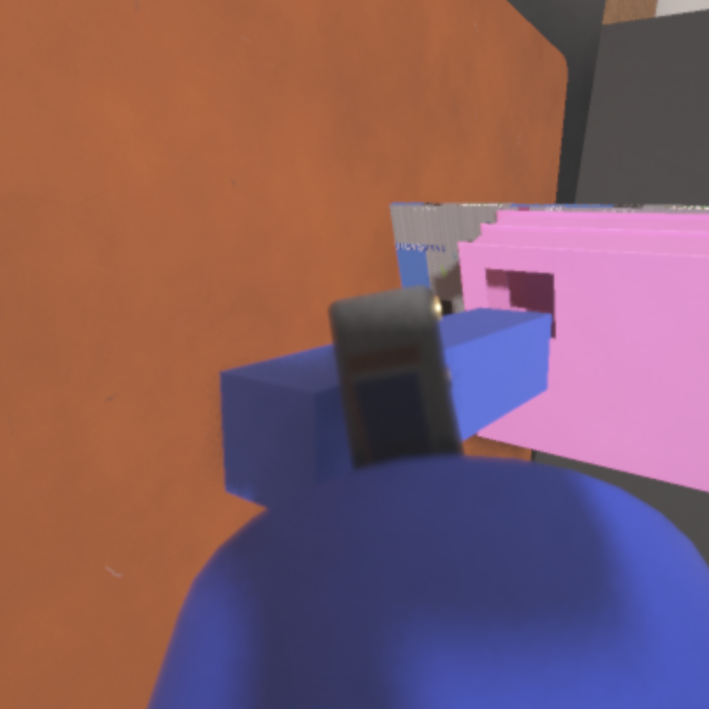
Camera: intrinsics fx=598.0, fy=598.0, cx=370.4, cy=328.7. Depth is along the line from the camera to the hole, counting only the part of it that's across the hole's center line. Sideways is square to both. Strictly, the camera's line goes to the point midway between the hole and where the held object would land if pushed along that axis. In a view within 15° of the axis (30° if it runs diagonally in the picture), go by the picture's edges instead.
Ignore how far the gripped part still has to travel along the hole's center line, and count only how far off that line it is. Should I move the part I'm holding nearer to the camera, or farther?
I should move it farther.
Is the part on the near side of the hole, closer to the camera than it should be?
Yes
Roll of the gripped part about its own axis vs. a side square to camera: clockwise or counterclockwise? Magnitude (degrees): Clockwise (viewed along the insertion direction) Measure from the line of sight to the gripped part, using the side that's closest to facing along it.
28° clockwise
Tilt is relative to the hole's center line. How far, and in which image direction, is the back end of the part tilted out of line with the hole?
13° to the left
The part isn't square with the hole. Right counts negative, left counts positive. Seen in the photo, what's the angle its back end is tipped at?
13°
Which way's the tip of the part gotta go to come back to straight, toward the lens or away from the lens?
Toward
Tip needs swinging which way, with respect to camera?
Toward the camera.
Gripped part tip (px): (512, 347)
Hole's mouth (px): (519, 303)
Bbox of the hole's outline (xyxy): [483, 268, 556, 340]
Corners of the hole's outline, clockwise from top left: (483, 268), (554, 273), (556, 340), (488, 330)
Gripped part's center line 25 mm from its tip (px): (481, 360)
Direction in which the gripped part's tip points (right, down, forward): [0.60, -0.14, 0.79]
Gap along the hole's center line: 35.8 mm
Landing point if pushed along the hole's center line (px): (546, 304)
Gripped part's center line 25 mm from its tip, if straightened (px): (484, 383)
